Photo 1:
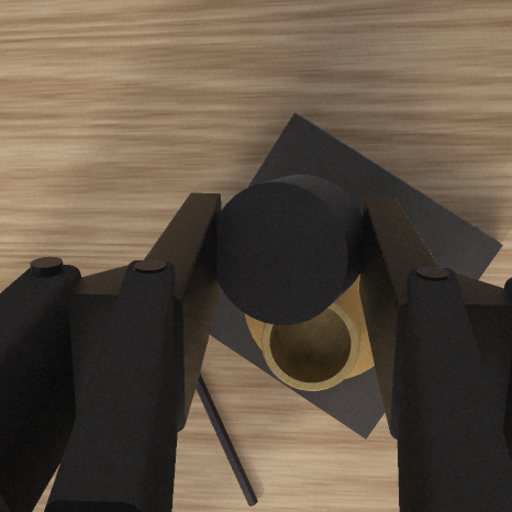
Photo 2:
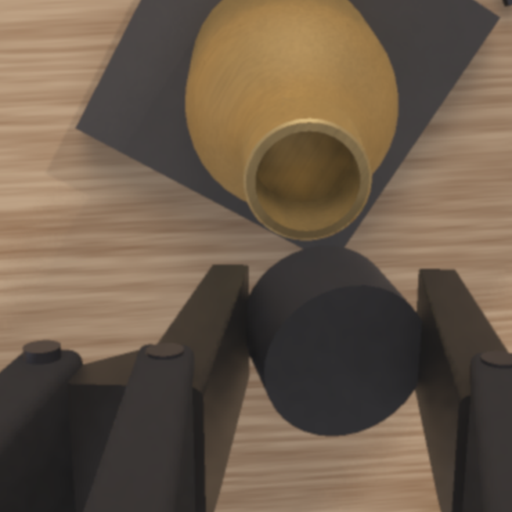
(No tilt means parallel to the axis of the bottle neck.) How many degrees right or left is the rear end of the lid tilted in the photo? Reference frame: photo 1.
12° left.
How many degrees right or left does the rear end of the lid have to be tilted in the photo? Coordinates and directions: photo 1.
12° right.
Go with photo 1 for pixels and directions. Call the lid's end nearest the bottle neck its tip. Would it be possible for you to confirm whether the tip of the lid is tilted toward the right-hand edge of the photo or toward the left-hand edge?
It is tilted toward the right-hand edge.
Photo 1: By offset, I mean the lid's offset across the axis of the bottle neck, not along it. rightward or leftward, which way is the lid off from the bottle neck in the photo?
leftward
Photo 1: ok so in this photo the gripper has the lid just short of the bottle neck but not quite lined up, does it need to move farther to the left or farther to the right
farther to the right
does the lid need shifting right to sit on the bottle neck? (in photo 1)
yes
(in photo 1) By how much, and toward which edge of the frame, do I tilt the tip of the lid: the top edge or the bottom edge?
2° toward the bottom edge
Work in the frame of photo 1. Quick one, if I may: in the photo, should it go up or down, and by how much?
Down, 25 mm
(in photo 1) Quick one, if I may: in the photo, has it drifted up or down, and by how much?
Up, 25 mm
